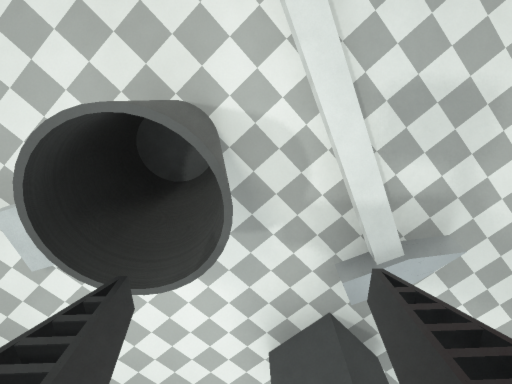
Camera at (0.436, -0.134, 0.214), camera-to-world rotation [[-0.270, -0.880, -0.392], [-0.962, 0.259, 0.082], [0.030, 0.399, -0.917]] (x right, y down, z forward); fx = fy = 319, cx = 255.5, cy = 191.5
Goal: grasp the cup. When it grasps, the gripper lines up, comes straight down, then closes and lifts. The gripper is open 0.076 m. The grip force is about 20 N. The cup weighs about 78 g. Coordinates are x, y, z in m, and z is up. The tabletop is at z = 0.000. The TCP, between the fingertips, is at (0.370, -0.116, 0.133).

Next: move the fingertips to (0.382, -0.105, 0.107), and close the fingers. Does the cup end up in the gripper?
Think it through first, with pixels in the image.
Open fingertips: (113, 226) and (313, 221)
Their height above the table: 0.107 m
Way in: clear.
Between the pads: nothing. They close 0.006 m short of it.
Answer: No

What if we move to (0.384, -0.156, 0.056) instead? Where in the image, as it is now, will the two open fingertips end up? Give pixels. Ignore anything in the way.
(241, 148) and (389, 145)

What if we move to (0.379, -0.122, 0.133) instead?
(137, 265) and (385, 258)

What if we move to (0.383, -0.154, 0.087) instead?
(237, 172) and (415, 168)

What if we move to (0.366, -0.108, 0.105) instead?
(140, 255) and (327, 250)
